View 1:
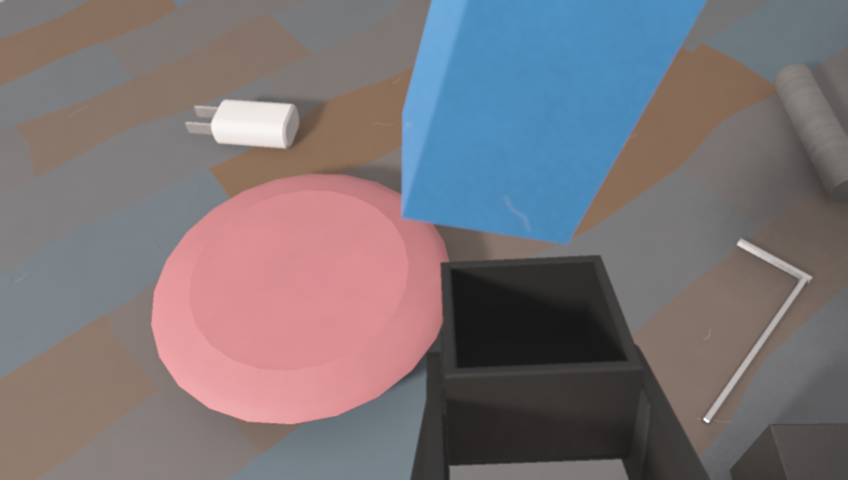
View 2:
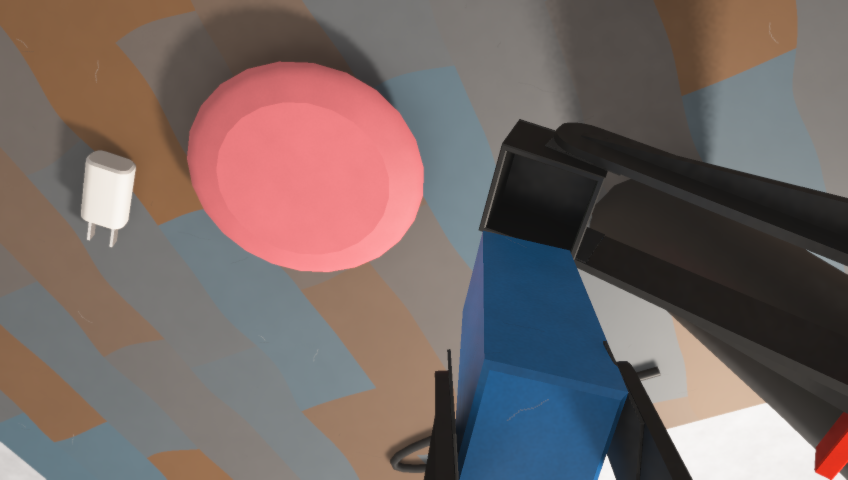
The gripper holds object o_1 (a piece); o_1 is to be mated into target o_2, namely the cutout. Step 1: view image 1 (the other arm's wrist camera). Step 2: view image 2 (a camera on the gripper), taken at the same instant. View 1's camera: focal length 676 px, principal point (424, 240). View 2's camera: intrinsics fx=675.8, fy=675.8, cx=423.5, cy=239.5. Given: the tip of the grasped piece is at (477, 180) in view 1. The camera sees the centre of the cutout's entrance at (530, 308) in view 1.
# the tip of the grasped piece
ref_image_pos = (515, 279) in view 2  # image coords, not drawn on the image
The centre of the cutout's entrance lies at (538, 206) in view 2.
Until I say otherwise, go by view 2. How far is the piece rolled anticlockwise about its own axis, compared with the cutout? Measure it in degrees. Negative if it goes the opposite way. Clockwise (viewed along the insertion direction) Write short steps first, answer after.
Across its tip, its midline runs from (476, 270) to (553, 288)
Matched to the cutout, that would run from (476, 269) to (553, 289)
So it's rolled about 2° anticlockwise
Final answer: 2
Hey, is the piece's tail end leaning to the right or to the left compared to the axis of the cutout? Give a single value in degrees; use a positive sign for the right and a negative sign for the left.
11
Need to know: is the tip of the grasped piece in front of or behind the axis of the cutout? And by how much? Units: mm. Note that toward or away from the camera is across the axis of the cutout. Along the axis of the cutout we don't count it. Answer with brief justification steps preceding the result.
View 2: tip at (515, 279), cutout at (538, 206)
View 1: tip at (477, 180), cutout at (530, 308)
Let g be the gap along the axis, d the offset away from view 2's camera, and s the offset to the right in view 2
s ≈ 3.4 mm
In view 2 it looks 22.3 mm out along the axis: 0.48 g + 0.87 d - 0.01 s = 22.3
In view 1 it looks 20.1 mm out along the axis: 0.77 g - 0.03 d - 0.63 s = 20.1
Solving: g = 29.3 mm, d = 9.5 mm
Final answer: Behind, 9.5 mm
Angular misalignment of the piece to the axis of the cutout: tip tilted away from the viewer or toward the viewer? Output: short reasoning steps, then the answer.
Tip at (515, 279)
50 mm back along its center line: (525, 357)
If it were straight, that would be at (462, 391)
The difference has a component of 49.2 px toward the viewer
At about 3.22 px/mm, that's 49.2 / 3.22 = 15.3 mm
Its tail end leans asin(15.3 / 50) = 18° that way, so its tip points away from the viewer
Final answer: Away
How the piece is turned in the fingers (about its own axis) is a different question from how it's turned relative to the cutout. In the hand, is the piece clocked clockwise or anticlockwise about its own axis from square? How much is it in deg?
Clockwise, 16°
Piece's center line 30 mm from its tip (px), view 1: (544, 10)
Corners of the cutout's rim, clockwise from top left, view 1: (450, 266), (592, 260), (628, 359), (456, 366)
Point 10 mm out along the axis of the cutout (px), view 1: (532, 265)
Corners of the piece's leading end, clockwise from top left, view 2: (485, 234), (564, 252), (543, 323), (467, 306)
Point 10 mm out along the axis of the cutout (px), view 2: (531, 220)
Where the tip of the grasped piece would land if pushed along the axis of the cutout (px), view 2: (536, 233)
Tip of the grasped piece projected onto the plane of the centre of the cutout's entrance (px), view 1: (479, 318)
